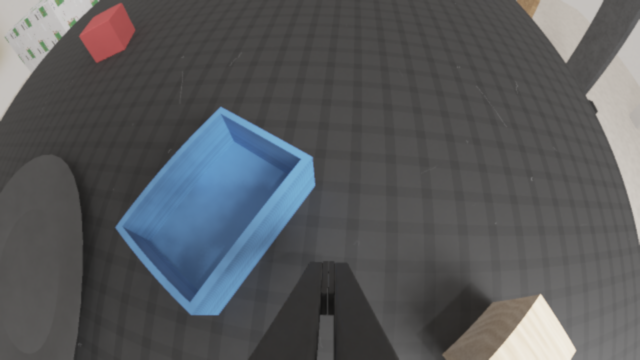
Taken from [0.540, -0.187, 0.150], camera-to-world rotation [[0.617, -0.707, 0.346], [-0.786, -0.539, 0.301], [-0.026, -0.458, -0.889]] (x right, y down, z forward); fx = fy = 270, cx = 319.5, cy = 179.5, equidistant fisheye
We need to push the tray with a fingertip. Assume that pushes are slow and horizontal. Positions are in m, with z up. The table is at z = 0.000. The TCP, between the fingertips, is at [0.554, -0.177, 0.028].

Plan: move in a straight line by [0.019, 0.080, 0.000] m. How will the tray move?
It slides, and turns counterclockwise by about 40° (seen from above).

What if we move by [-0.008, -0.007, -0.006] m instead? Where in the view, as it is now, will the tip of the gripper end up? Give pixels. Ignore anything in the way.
[329, 294]

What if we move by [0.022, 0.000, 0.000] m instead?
[356, 234]
